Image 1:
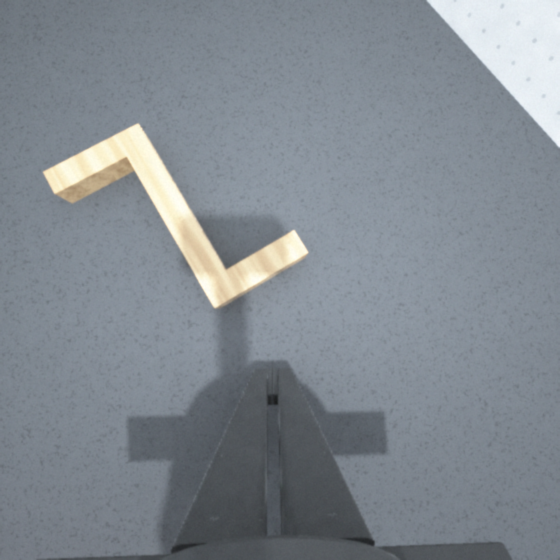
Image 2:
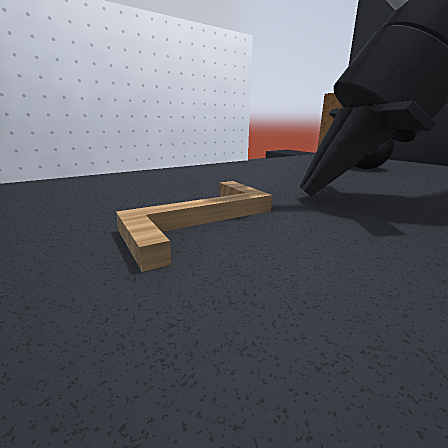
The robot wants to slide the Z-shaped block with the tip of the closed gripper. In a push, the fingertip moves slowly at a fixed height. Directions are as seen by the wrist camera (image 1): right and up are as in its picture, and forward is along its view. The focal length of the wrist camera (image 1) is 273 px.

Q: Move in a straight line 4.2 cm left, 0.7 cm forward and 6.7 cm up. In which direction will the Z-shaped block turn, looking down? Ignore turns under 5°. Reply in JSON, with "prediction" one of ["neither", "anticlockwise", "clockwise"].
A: {"prediction": "neither"}
